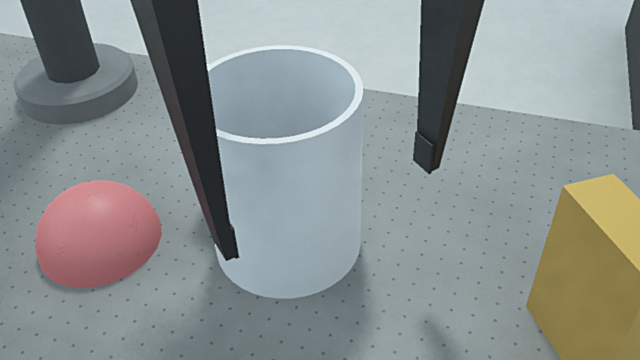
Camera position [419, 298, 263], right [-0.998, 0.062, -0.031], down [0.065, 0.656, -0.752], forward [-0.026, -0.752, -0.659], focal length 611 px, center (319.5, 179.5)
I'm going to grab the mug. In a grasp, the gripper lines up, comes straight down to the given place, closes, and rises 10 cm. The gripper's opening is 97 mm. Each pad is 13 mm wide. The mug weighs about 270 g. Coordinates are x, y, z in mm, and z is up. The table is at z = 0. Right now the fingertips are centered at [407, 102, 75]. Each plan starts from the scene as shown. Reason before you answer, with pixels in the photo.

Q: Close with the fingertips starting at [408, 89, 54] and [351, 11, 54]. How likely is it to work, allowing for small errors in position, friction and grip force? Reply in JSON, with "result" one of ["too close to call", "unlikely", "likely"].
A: Open fingertips: [328, 218] and [417, 117]
Their height above the table: 54 mm
Way in: a finger hits the mug at [319, 133].
Answer: {"result": "unlikely"}

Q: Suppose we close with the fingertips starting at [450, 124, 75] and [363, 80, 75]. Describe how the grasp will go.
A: Open fingertips: [233, 248] and [420, 167]
Their height above the table: 75 mm
Way in: clear.
Between the pads: nothing. They close 7 mm to the side of it.
Answer: The fingers miss it, and close on air.

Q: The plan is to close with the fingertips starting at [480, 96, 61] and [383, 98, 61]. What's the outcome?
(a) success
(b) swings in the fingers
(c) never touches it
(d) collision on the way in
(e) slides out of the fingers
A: Open fingertips: [175, 228] and [384, 217]
Their height above the table: 61 mm
Way in: clear.
The fingers overlap it by 44 mm from their tips.
They meet a corner or a slope.
That's too steep for friction to hold.
Answer: e
